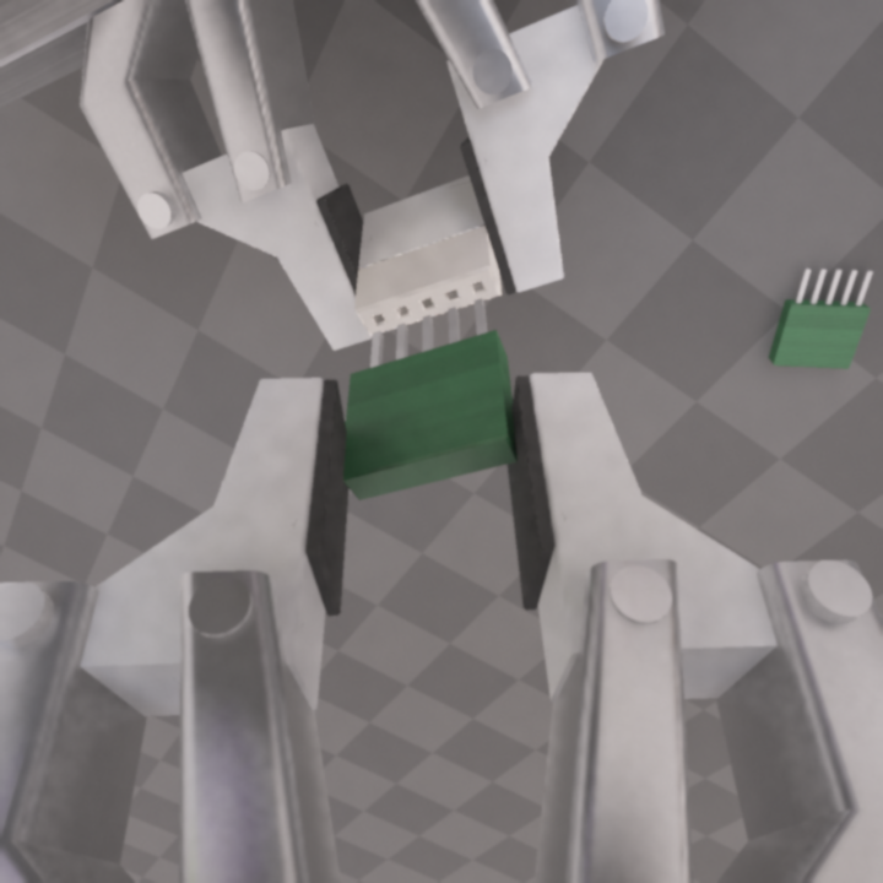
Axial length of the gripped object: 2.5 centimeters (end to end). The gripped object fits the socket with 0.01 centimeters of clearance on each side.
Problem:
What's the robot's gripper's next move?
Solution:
It's lined up and straight, so guide it straight in.
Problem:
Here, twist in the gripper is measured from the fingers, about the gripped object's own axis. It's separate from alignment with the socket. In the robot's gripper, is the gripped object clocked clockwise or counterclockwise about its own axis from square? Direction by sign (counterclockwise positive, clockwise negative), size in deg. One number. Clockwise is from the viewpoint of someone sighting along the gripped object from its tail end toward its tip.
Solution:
21
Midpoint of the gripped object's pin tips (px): (427, 318)
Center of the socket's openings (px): (427, 304)
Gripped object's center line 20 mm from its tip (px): (428, 437)
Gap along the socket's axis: 3 mm
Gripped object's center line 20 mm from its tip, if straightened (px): (428, 437)
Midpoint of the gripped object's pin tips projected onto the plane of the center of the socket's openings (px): (427, 304)
